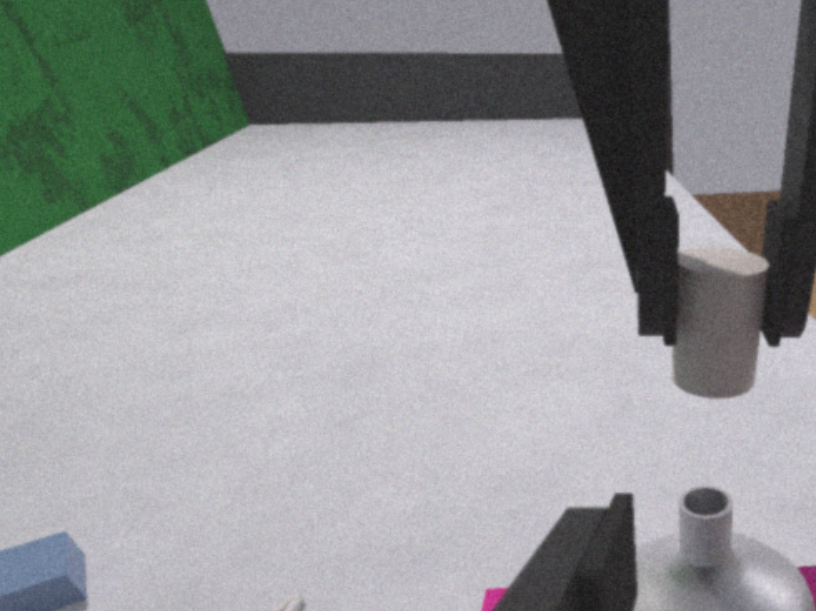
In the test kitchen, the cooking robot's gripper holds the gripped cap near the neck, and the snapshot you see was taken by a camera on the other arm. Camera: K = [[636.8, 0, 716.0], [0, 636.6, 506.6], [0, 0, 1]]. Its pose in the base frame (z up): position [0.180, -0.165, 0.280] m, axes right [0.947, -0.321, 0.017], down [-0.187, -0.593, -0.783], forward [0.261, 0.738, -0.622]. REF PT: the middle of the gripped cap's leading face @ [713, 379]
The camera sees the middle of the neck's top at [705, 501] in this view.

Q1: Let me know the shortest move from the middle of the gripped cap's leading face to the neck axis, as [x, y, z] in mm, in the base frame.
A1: [-3.3, -5.8, 0.0]
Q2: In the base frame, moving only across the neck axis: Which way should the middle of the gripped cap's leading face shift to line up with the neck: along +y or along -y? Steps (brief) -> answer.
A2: Move right ≈ -1.3 mm, along [0.95, -0.32, 0.00]
Move farther from the camera ≈ -6.5 mm, along [0.32, 0.95, 0.00]
y: -1.3 × -0.32 + -6.5 × 0.95 = -5.8 mm
=> -y
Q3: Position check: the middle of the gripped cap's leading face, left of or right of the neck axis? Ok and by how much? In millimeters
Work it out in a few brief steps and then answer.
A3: Bottom at [713, 379], neck at [705, 501]
Gap along the axis ≈ 26.9 mm
Pushed straight on, it lands at [711, 484]
Its miss has a component of 5.6 px right
Scale that way ≈ 4.36 px/mm
Offset = 5.6 / 4.36 = 1.3 mm
=> Right, 1.3 mm
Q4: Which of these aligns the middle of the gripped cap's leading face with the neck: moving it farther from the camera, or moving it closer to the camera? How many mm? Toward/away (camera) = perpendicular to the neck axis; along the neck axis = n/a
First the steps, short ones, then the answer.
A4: Bottom at [713, 379], neck at [705, 501]
Gap along the axis ≈ 26.9 mm
Pushed straight on, it lands at [711, 484]
Its miss has a component of 17.1 px farther from the camera
Scale that way ≈ 2.63 px/mm
Offset = 17.1 / 2.63 = 6.5 mm
=> Closer, 6.5 mm
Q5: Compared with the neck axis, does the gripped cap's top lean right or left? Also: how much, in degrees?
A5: Right, 3°
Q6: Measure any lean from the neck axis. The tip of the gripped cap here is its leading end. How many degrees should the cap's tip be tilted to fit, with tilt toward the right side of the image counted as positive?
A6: 3°
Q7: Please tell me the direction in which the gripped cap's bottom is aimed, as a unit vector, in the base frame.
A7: [-0.06, 0.00, -1.00]
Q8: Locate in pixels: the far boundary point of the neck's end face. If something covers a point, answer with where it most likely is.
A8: [706, 485]
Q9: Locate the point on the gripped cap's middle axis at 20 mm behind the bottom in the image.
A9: [720, 282]
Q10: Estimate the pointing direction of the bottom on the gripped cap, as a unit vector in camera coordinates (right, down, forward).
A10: [-0.07, 0.79, 0.60]
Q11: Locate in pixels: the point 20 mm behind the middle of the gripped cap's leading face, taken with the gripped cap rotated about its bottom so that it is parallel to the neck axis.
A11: [714, 283]
